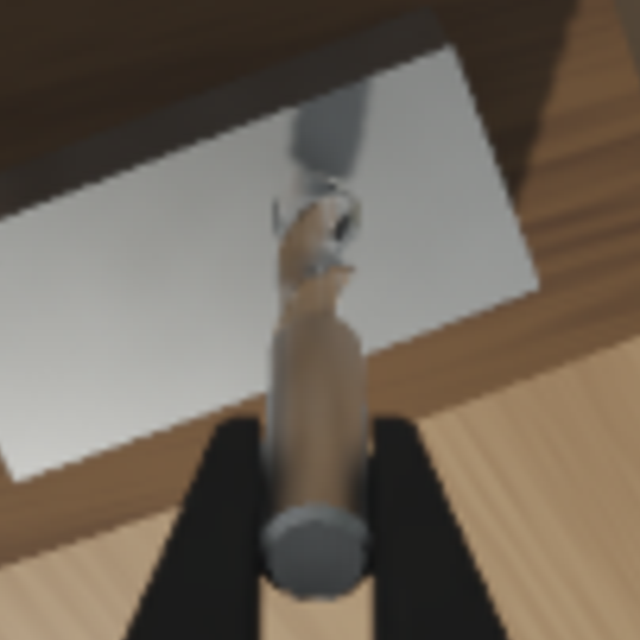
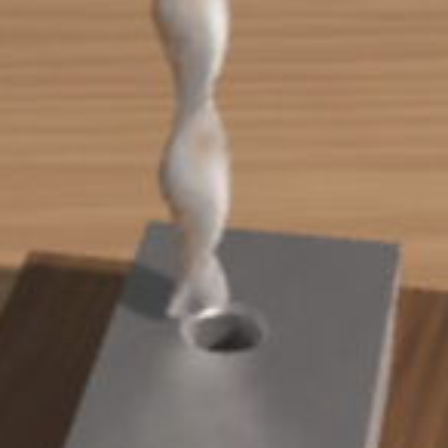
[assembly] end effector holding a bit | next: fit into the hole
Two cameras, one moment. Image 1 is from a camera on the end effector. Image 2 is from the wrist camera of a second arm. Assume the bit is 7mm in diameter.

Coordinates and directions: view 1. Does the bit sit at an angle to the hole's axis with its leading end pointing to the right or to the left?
right
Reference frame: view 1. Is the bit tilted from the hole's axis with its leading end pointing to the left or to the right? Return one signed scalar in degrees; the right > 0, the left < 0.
3
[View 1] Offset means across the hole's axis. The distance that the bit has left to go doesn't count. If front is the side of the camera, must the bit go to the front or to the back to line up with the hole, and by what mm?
To the back, 3.1 mm.
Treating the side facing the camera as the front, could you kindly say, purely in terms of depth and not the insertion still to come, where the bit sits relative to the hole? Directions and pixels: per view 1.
In front of it
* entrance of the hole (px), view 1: (316, 217)
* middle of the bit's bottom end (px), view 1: (316, 194)
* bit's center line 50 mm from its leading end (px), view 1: (316, 432)
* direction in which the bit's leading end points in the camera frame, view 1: [0.00, -0.29, 0.96]
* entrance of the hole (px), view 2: (224, 326)
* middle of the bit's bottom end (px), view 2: (197, 303)
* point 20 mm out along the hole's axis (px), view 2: (229, 151)
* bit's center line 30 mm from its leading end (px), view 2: (190, 35)
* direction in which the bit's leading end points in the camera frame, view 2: [0.10, 0.74, 0.66]
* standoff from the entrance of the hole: 1.8 mm
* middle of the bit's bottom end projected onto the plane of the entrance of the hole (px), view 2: (197, 318)
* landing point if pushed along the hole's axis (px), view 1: (315, 188)
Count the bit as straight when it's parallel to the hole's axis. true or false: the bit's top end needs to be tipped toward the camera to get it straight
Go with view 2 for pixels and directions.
false
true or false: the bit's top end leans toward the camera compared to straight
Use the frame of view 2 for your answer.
true
